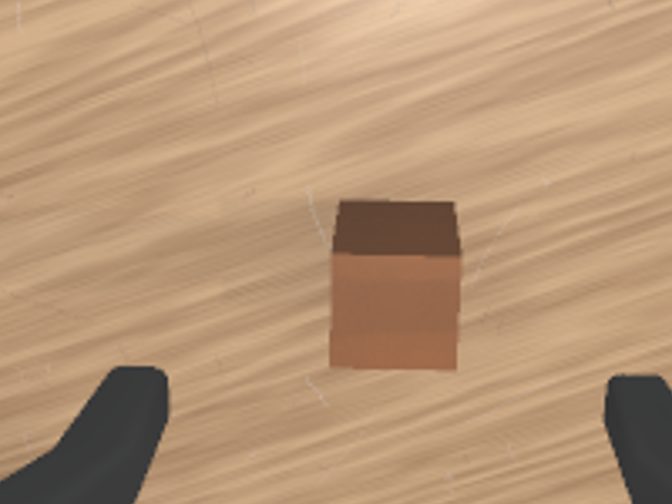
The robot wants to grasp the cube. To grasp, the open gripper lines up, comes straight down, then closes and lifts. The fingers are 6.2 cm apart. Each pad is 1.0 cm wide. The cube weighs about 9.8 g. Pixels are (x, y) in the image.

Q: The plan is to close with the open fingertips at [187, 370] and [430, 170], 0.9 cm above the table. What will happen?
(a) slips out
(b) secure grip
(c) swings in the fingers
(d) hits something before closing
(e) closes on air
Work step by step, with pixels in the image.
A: Way in: clear.
The fingers overlap it by 1.3 cm from their tips.
They meet a corner or a slope.
That's too steep for friction to hold.
Answer: a
